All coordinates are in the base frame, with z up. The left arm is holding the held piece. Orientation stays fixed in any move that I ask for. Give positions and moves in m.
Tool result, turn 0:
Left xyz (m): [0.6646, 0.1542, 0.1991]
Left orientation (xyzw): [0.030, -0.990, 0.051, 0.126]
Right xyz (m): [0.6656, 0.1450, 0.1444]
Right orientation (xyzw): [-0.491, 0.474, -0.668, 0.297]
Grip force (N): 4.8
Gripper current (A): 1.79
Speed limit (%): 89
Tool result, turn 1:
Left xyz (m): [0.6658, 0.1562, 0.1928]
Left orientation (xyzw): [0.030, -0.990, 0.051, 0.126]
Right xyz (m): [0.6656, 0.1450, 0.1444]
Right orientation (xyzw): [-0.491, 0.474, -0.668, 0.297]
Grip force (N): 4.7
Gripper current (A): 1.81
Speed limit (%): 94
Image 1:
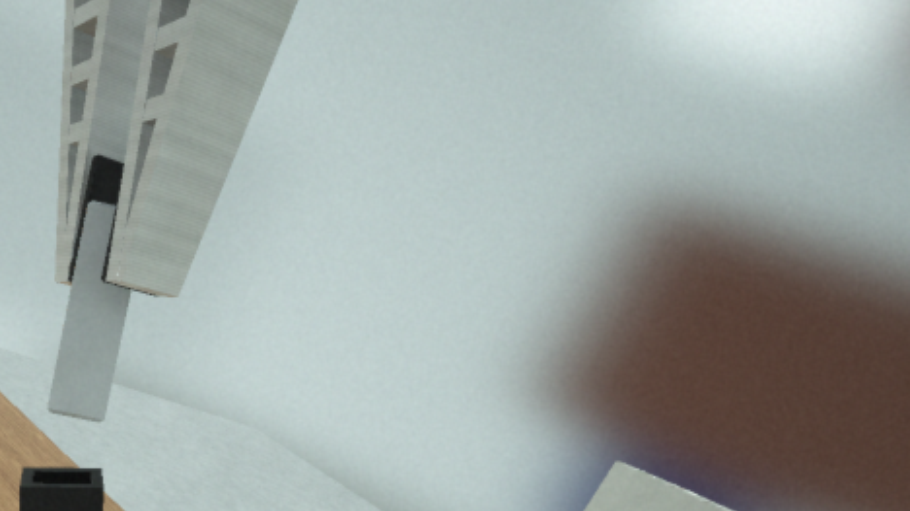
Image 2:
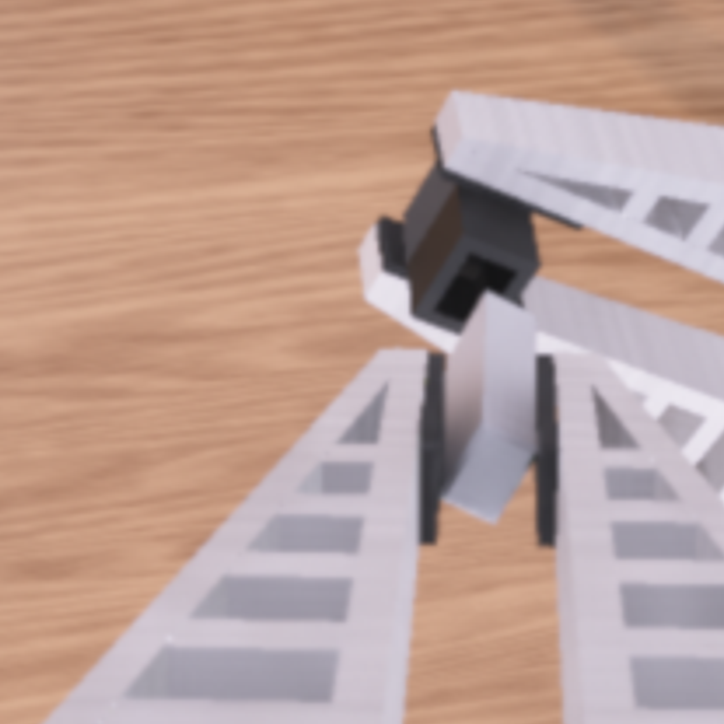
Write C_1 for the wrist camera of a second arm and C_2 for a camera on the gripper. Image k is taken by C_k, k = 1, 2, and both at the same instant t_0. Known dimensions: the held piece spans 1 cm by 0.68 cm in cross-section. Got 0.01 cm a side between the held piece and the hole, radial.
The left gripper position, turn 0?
[0.6646, 0.1542, 0.1991]
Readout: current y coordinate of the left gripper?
0.1562
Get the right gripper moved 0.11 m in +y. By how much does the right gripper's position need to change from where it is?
[0.0000, 0.1100, 0.0000]
